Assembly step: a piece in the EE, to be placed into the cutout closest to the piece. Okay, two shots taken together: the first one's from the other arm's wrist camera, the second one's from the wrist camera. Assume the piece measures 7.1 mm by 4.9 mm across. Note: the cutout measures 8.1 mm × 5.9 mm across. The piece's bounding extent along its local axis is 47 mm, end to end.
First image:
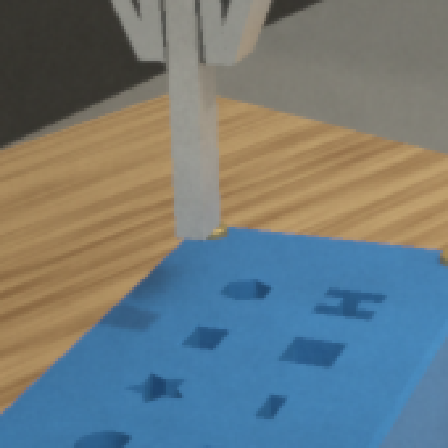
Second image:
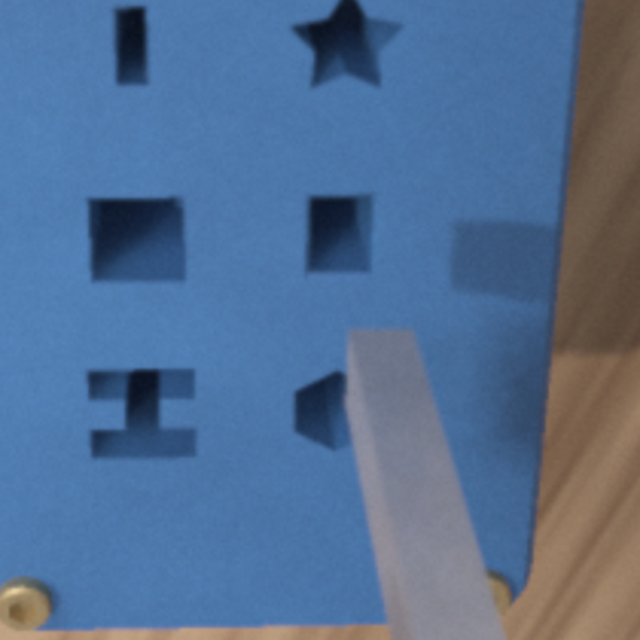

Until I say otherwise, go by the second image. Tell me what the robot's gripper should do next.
It's lined up and straight, so slide it straight in.
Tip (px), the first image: [198, 231]
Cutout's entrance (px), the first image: [204, 336]
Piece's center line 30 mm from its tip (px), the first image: [191, 47]
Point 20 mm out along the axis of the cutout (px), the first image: [200, 224]
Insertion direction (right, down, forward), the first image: [0.08, 0.87, 0.49]
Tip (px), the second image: [378, 366]
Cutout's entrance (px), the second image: [341, 237]
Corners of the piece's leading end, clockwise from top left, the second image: [348, 328], [412, 327], [408, 404], [346, 405]
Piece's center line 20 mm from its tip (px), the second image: [429, 576]
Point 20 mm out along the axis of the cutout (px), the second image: [375, 377]
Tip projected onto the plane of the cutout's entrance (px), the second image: [346, 237]
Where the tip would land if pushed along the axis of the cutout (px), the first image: [202, 335]
